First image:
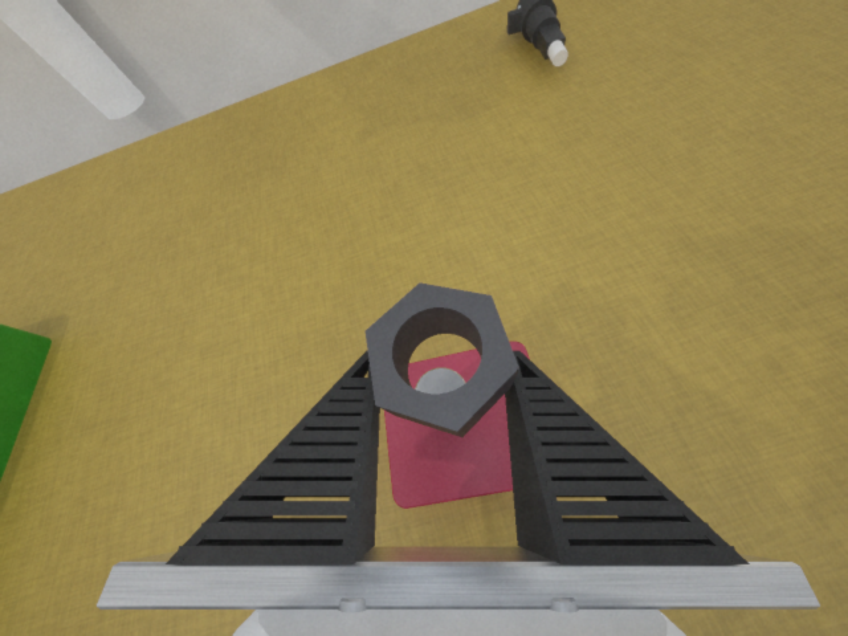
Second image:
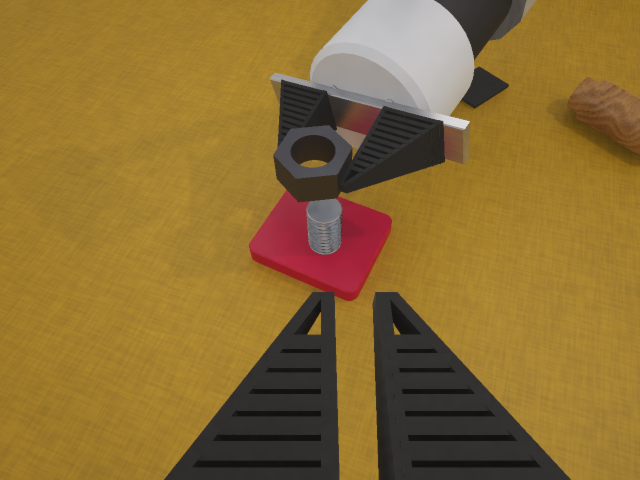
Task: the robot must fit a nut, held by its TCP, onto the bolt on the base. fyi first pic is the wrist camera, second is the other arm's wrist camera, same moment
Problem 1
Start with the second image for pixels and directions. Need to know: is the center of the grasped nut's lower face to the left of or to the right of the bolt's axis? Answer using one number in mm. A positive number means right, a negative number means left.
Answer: -5

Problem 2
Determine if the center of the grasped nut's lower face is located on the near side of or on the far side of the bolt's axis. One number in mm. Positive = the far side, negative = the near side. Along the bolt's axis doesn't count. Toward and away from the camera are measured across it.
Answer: 1

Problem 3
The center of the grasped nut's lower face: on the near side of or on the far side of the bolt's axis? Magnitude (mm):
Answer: far side, 1 mm

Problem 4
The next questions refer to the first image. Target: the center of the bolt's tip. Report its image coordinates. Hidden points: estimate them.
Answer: x=440, y=393

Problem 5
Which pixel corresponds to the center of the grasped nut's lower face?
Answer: x=444, y=368

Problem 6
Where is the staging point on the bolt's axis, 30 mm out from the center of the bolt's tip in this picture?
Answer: x=426, y=370

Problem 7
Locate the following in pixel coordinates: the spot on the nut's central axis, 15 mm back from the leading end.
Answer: x=437, y=350

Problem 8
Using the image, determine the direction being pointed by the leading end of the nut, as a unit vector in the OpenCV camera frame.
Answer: [0.19, 0.43, 0.88]

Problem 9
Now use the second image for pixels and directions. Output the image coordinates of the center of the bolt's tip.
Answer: x=324, y=208

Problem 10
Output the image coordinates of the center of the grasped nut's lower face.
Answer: x=314, y=175

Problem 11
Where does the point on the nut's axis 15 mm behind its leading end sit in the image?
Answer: x=313, y=153

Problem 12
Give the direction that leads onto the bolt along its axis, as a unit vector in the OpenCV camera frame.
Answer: [0.02, 0.56, 0.83]

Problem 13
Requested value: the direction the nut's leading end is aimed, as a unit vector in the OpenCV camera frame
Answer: [0.02, 0.56, 0.83]

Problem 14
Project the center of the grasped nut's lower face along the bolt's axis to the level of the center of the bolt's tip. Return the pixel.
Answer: x=315, y=207

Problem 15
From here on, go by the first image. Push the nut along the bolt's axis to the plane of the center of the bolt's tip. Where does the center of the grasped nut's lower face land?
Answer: x=452, y=388
